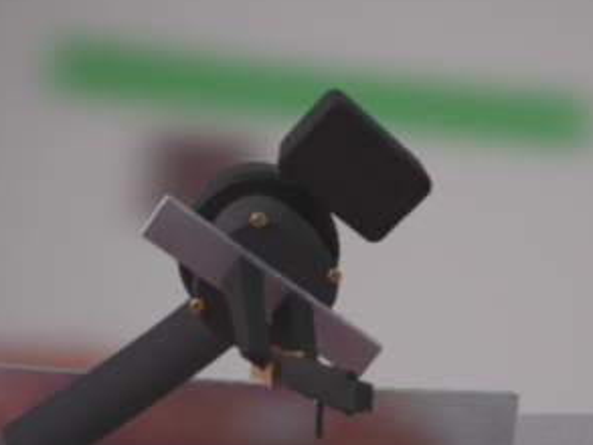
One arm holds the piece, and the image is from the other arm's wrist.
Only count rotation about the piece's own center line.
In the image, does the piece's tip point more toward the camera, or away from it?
toward
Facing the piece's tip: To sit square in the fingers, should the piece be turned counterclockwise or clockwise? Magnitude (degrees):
clockwise, 29°
